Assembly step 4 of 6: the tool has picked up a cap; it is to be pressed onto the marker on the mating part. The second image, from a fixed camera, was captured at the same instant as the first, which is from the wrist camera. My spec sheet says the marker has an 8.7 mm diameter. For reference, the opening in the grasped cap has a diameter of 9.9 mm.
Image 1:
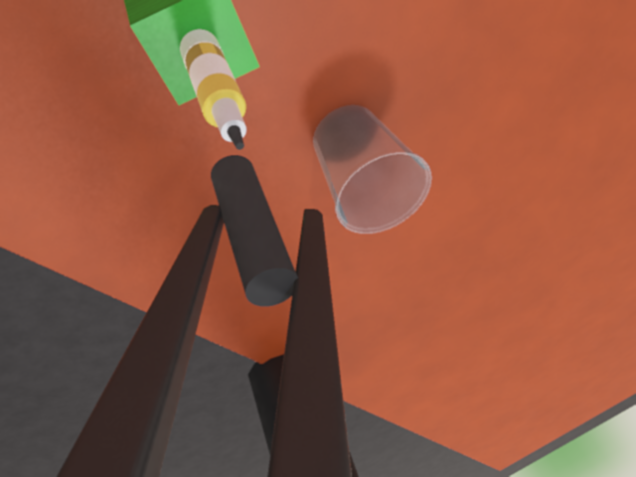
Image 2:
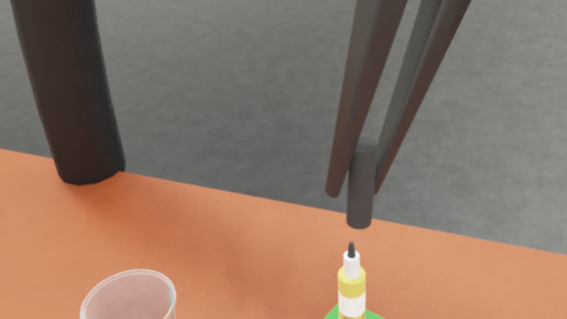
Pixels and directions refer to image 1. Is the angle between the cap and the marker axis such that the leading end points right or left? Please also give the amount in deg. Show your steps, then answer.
Leading end at [232, 172]
30 mm back along its center line: [256, 243]
If it were straight, that would be at [259, 246]
The difference has a component of 1.6 px left
At about 4.09 px/mm, that's 1.6 / 4.09 = 0.4 mm
Its rear end leans asin(0.4 / 30) = 1° that way, so its leading end points right
=> right, 1°
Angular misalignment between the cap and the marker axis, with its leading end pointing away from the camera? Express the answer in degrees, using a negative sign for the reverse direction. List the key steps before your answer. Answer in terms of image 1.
If it were straight, the cap would be seen about 39° from end-on
It's seen about 37° from end-on
Its rear end leans 39 - 37 = 2° toward the camera, so its leading end points away from the camera
=> 2
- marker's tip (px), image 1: [240, 146]
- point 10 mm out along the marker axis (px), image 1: [248, 166]
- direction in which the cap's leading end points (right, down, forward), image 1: [-0.31, -0.66, 0.69]
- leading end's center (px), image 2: [358, 221]
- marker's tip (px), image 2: [351, 243]
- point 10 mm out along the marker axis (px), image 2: [351, 227]
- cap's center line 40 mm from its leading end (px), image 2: [362, 154]
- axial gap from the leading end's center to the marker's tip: 11.1 mm
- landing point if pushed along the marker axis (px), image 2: [358, 238]
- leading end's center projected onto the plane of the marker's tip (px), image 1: [223, 150]
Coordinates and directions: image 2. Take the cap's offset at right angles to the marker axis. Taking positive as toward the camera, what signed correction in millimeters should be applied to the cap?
+3.4 mm
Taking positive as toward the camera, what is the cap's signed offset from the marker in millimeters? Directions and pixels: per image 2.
-3.4 mm
